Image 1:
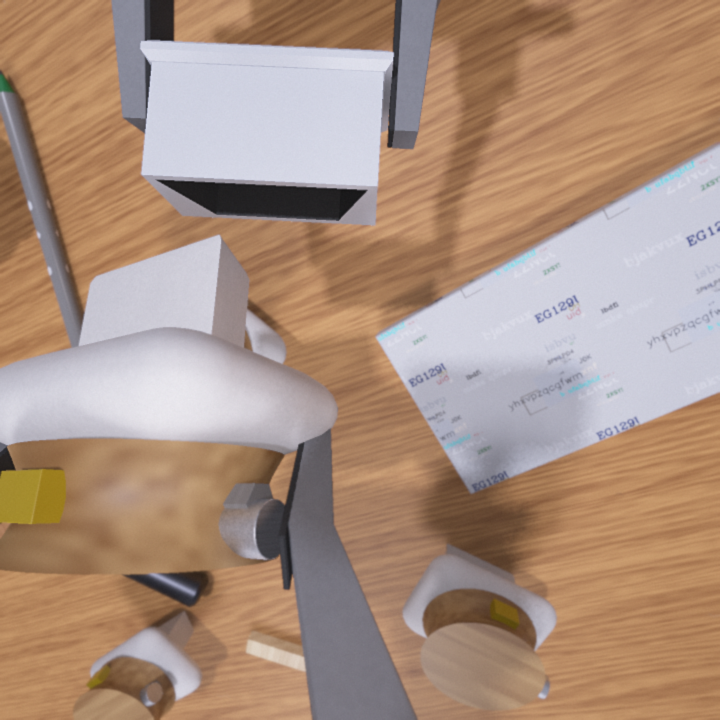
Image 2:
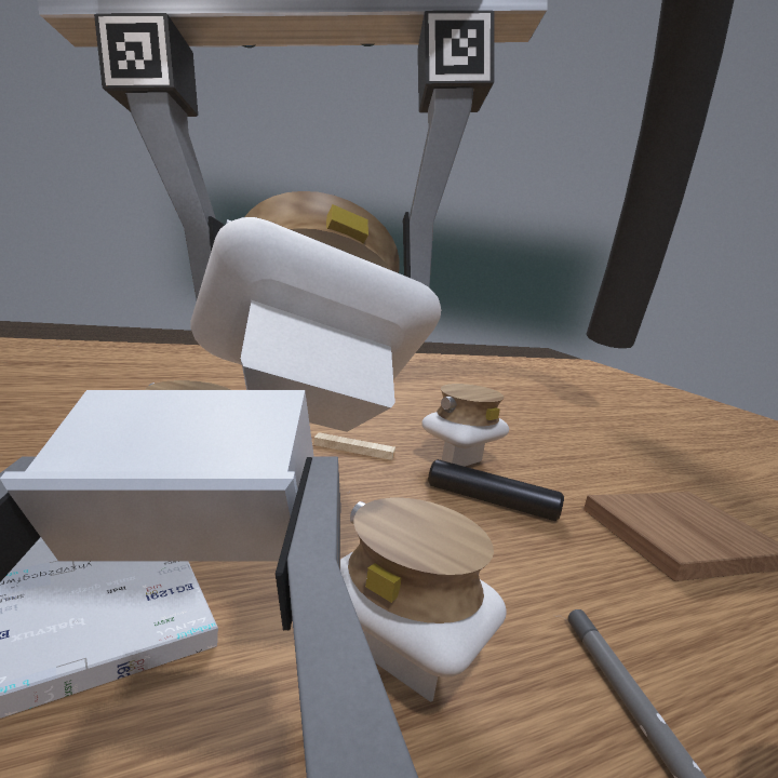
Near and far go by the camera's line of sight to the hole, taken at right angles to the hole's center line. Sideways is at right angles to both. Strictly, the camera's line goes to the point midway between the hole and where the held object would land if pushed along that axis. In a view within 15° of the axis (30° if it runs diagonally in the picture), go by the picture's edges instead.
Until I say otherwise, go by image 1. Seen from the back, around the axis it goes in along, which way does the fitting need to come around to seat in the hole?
Clockwise
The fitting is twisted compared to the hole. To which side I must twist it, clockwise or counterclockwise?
Clockwise
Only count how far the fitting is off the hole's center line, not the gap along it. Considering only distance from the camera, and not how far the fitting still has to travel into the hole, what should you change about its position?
Move it closer to the camera
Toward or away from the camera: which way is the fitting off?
Away from the camera
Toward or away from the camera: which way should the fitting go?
Toward the camera
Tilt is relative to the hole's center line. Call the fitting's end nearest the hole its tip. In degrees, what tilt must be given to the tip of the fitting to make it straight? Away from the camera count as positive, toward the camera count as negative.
-12.5°
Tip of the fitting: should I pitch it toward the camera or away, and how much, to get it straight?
Toward, 12.5°
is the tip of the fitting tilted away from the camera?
yes
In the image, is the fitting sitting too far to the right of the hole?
No
